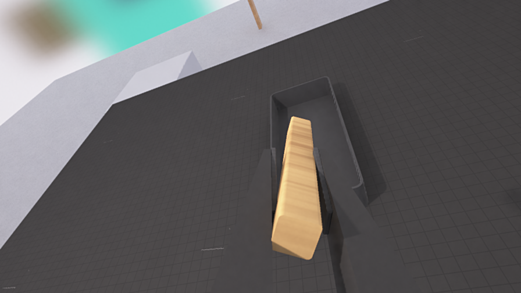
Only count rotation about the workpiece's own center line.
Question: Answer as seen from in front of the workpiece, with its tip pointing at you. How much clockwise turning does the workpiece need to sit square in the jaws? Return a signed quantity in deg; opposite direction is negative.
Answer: 14

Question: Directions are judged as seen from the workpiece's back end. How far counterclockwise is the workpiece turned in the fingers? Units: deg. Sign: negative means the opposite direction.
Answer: -14

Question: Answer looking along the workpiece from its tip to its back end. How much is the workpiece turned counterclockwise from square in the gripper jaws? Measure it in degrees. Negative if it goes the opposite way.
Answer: 14
